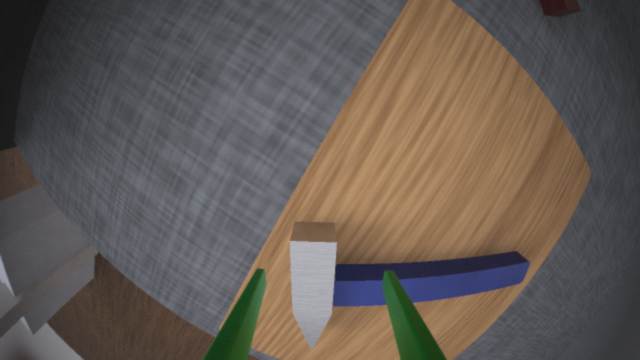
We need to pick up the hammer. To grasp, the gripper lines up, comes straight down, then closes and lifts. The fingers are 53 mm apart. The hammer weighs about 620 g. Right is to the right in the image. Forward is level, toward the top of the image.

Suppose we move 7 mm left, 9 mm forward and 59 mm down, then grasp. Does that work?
No

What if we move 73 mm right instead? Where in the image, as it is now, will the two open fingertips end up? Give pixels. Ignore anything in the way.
[424, 273] and [507, 262]

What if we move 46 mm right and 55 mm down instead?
[354, 225] and [429, 224]

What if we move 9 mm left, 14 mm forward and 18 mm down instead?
[252, 231] and [360, 234]

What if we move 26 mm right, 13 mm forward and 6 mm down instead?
[323, 247] and [435, 244]

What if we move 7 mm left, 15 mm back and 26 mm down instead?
[265, 268] and [358, 271]

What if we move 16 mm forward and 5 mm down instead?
[264, 242] and [385, 244]
